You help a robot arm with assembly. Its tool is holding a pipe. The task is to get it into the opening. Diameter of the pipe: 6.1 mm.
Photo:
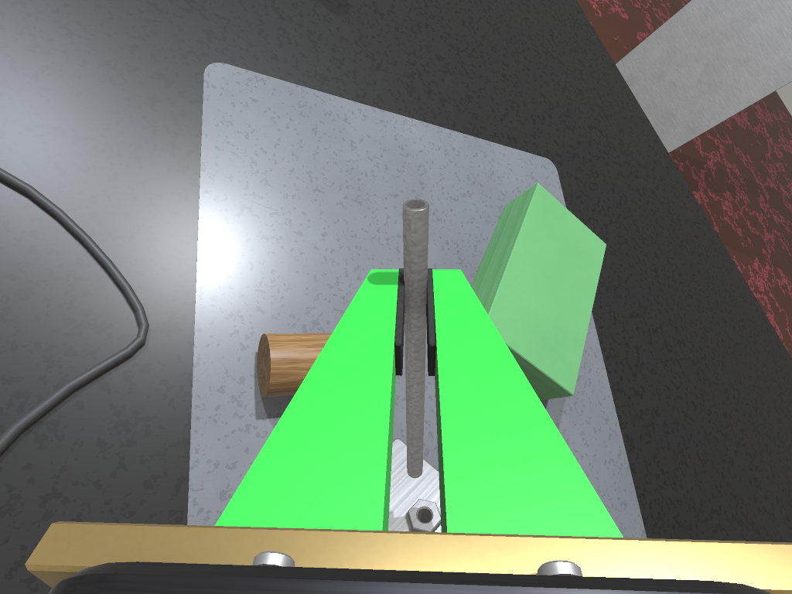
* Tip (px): [414, 470]
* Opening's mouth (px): [424, 514]
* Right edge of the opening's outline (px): [431, 515]
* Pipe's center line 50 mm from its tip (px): [415, 384]
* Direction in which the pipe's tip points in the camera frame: [0.03, 0.79, 0.61]
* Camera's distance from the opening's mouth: 21.1 cm
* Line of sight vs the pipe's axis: 30°
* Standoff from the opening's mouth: 37.2 mm
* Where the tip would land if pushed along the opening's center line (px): [414, 516]
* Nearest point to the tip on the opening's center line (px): [426, 468]
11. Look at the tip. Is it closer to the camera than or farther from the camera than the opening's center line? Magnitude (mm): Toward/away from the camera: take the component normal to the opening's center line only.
Closer, 1.1 mm
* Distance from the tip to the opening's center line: 4.5 mm
